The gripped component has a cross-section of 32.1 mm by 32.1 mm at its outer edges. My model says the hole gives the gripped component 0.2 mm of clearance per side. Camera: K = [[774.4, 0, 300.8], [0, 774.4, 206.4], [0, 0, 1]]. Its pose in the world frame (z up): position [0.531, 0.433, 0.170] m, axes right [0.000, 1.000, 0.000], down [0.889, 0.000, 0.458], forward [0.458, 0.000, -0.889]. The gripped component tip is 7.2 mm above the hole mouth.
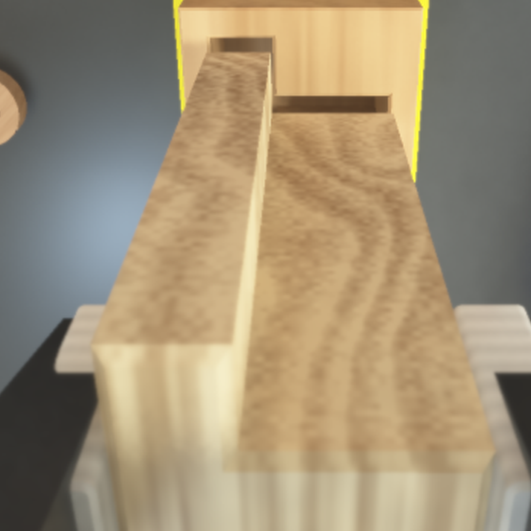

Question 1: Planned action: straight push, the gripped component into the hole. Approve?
Yes. It's lined up and straight, so push it straight in.

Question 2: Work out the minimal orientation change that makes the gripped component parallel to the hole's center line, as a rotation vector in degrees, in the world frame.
[0, 0, 0]

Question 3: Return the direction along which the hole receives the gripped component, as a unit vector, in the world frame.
[0.00, 0.00, -1.00]

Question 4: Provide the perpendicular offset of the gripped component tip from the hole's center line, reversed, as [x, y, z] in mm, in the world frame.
[0.0, -0.1, 0.0]
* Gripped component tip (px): (301, 138)
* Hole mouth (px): (300, 123)
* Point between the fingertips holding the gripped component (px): (301, 360)
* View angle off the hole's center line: 21.1°
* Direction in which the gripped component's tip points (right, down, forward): [0.00, -0.46, 0.89]
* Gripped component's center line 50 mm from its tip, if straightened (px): (301, 294)
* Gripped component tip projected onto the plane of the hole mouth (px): (301, 123)
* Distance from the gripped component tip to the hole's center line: 0.1 mm
